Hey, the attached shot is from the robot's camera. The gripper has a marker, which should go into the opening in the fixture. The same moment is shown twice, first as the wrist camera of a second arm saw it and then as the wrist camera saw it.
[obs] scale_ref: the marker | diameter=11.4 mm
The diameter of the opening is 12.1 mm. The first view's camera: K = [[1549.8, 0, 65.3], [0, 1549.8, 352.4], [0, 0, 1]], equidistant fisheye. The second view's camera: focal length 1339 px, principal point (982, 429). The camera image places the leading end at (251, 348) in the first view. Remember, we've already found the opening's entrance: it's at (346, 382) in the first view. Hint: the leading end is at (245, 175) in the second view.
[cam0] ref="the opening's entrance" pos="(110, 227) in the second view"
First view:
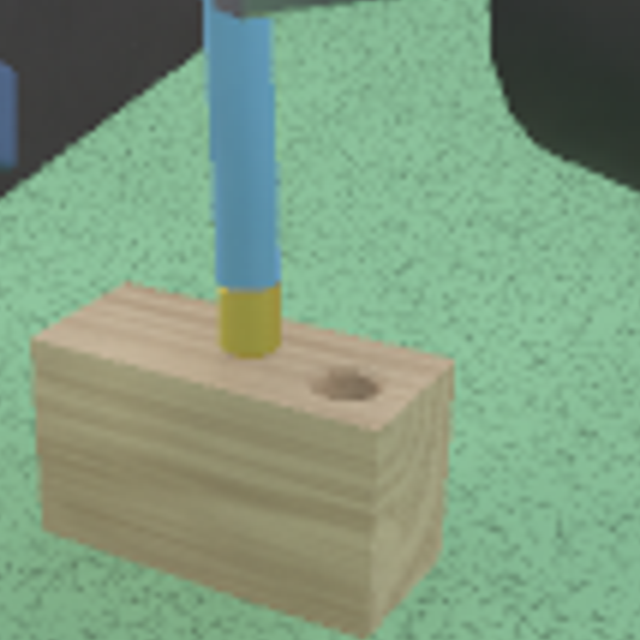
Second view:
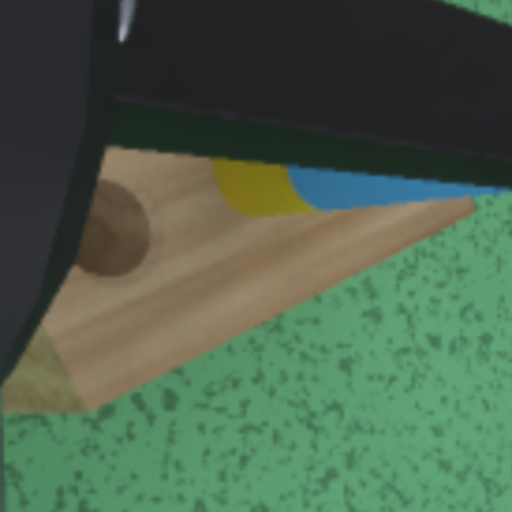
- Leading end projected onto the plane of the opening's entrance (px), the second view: (233, 176)
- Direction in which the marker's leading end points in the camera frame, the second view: [-0.94, 0.02, 0.33]
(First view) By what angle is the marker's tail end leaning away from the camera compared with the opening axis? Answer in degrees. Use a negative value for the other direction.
1.9
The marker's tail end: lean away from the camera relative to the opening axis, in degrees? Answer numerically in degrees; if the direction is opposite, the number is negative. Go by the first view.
1.9
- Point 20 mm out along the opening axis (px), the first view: (349, 276)
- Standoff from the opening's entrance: 2.2 mm
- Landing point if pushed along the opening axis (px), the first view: (251, 359)
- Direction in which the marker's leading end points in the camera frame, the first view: [0.08, 0.92, 0.38]
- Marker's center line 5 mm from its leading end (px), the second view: (273, 172)
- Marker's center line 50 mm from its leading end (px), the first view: (239, 76)
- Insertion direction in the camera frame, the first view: [0.05, 0.91, 0.42]
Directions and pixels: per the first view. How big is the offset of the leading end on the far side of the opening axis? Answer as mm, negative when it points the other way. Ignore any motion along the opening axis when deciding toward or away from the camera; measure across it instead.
8.9
